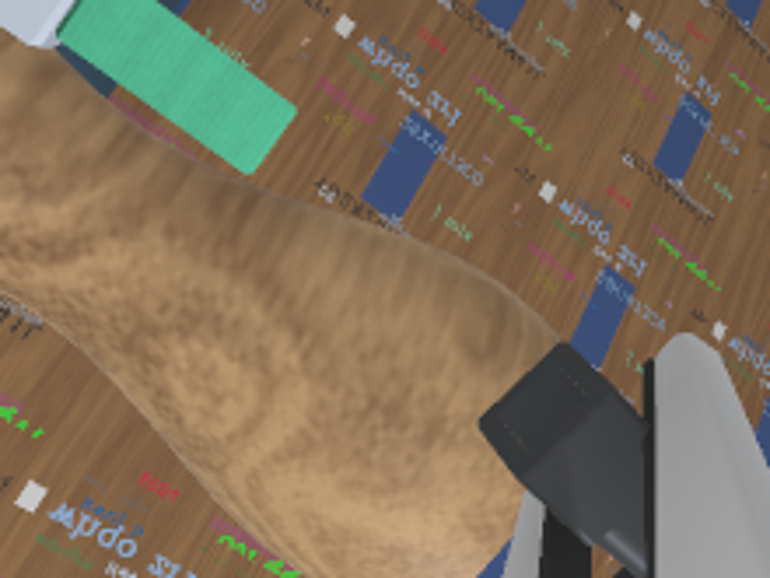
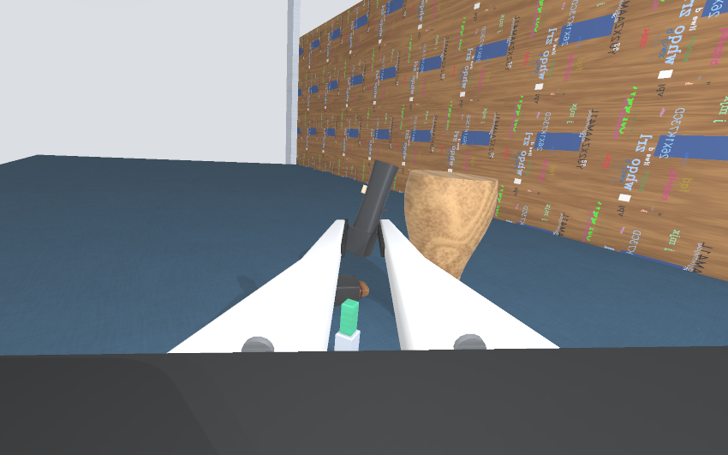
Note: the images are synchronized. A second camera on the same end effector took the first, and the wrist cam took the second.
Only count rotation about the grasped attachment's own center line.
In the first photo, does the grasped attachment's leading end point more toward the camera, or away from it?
Toward

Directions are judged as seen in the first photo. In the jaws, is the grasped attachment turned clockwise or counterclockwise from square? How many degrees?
Counterclockwise, 23°

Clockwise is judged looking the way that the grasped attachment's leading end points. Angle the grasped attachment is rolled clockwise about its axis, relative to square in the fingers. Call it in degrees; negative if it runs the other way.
23

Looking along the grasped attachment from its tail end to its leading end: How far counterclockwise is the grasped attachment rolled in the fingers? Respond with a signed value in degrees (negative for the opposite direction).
-23
